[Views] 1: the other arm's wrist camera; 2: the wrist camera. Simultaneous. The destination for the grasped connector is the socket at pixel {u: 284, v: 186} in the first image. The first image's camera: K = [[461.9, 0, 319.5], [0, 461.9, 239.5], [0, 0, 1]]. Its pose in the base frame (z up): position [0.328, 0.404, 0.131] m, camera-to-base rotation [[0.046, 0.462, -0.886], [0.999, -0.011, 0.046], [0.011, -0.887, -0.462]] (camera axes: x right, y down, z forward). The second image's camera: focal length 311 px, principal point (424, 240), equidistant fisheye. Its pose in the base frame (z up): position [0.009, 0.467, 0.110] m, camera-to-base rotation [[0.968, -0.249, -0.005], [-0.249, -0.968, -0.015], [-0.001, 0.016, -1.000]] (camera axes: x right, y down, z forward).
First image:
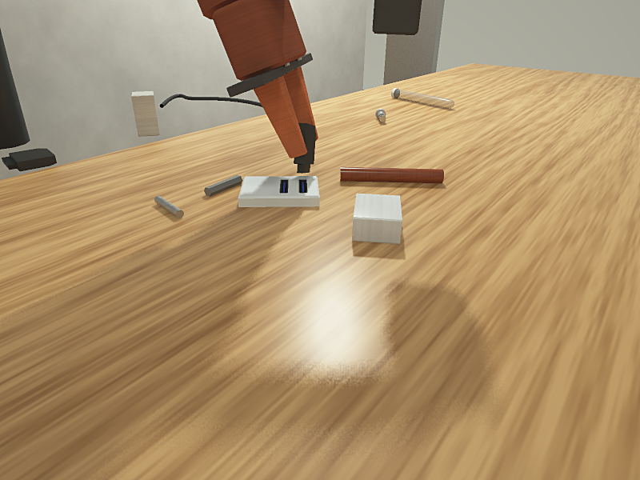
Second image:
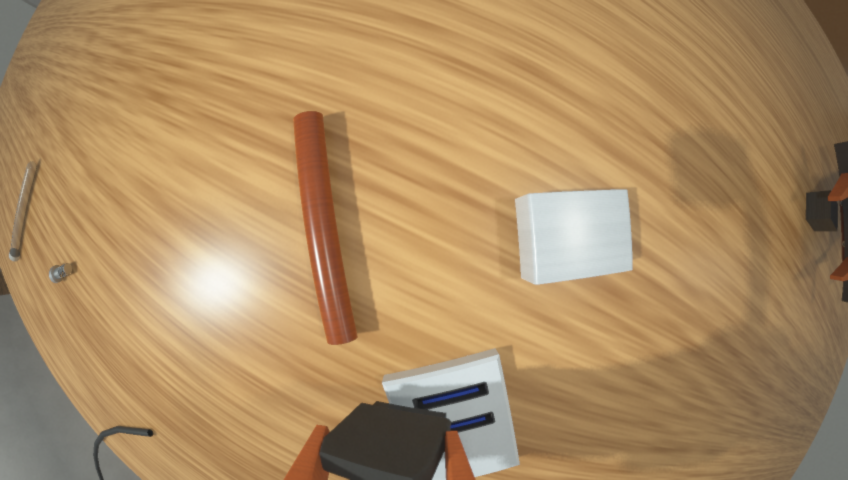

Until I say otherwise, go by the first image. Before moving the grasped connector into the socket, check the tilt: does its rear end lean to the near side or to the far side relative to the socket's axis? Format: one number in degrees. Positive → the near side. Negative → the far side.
-17
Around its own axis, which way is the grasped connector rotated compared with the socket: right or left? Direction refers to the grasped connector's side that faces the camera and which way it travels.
left
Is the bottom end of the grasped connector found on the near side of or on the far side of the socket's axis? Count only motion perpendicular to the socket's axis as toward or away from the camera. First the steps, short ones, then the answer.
The first image: leading end at (303, 172), socket at (284, 186)
The second image: leading end at (410, 411), socket at (458, 426)
Let g be the gap along the axis, d the offset away from the first image's camera, and s the offset to the right in the first image
s ≈ 14.9 mm
In the first image it looks 9.9 mm out along the axis: 0.93 g + 0.36 d - 0.01 s = 9.9
In the second image it looks -15.9 mm across the axis (right is positive): -1.0 d - 0.08 s = -15.9
Solving: g = 5.1 mm, d = 14.7 mm
So: far side
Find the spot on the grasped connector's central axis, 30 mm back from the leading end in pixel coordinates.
(306, 132)
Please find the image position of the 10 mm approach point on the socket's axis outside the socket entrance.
(283, 173)
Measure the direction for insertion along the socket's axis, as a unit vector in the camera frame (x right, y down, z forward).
[-0.01, 0.89, 0.46]
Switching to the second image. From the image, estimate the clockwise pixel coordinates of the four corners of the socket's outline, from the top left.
(423, 429), (491, 412), (493, 422), (426, 437)
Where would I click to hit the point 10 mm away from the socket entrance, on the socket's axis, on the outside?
(461, 441)
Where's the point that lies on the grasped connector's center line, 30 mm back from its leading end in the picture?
(374, 462)
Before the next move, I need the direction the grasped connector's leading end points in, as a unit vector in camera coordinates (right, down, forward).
[0.30, -0.02, 0.95]
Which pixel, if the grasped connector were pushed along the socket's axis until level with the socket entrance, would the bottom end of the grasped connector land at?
(410, 404)
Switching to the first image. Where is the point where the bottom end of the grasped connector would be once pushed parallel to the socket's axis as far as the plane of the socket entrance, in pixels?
(303, 179)
